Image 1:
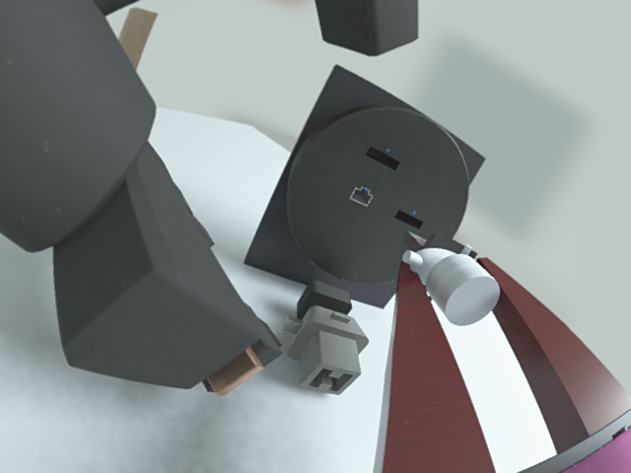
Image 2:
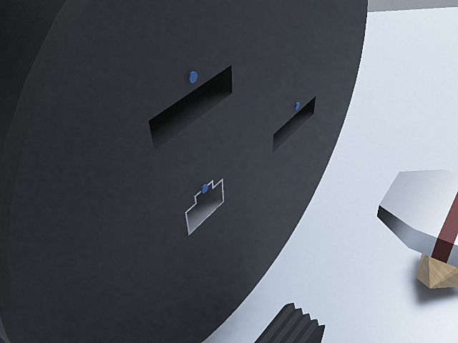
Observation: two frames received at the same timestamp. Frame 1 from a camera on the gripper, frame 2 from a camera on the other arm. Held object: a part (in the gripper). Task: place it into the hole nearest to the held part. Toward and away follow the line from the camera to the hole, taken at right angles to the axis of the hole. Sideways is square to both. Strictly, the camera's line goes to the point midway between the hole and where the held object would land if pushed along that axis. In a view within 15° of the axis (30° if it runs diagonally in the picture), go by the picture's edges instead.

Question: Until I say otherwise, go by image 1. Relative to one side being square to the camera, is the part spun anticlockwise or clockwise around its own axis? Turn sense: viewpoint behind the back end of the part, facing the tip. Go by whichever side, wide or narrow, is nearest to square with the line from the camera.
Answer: Anticlockwise
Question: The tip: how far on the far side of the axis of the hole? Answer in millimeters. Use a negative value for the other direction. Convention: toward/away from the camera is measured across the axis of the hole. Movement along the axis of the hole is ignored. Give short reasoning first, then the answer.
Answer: Image 1: tip at (414, 237), hole at (409, 219)
Image 2: tip at (388, 193), hole at (294, 123)
Let g be the gap along the axis, d the offset away from image 1's camera, and s the offset to the right in image 1
s ≈ -4.1 mm
In image 1 it looks 9.8 mm out along the axis: 0.56 g + 0.83 d + 0.01 s = 9.8
In image 2 it looks 26.2 mm out along the axis: 0.92 g + 0.36 d - 0.11 s = 26.2
Solving: g = 31.7 mm, d = -9.5 mm
Final answer: -9.5
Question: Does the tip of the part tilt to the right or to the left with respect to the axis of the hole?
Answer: Left
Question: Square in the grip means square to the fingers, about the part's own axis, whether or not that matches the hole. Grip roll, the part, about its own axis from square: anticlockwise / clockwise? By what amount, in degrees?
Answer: Clockwise, 27 degrees
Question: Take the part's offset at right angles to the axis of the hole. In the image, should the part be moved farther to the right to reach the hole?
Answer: Yes
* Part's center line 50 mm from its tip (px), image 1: (460, 287)
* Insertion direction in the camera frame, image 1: [-0.08, -0.49, 0.87]
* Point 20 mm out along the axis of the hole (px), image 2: (361, 150)
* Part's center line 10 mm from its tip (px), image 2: (433, 209)
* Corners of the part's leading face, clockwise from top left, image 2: (399, 171), (396, 182), (376, 216), (379, 204)
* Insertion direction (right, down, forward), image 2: [-0.79, -0.40, 0.47]
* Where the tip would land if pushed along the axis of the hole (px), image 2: (274, 142)
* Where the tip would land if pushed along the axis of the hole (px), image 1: (397, 214)
